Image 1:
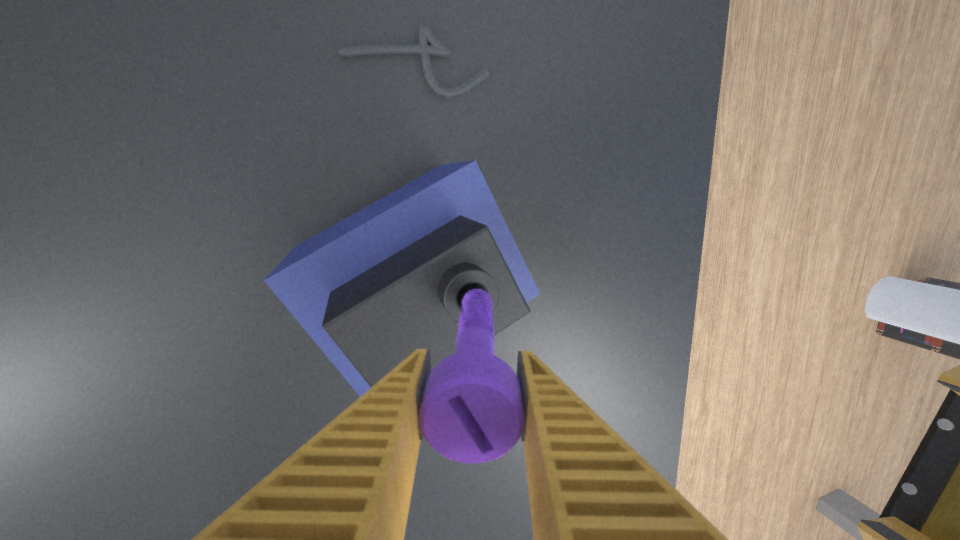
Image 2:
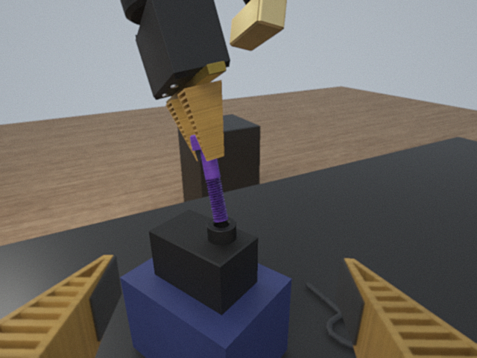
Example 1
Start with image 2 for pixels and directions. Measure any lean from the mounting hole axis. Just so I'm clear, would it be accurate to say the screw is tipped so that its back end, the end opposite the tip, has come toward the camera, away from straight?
No
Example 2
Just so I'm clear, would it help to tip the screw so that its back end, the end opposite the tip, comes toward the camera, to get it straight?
Yes
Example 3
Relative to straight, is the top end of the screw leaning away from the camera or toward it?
It leans 17 degrees away from the camera.
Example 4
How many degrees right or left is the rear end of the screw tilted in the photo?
9° left.
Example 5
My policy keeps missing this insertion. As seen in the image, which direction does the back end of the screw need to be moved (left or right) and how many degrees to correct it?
Right, 9 degrees
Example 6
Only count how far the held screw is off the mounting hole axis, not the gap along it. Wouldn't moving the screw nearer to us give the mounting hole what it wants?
No
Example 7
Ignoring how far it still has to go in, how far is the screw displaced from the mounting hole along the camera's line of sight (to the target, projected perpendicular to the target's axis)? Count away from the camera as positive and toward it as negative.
-1 mm
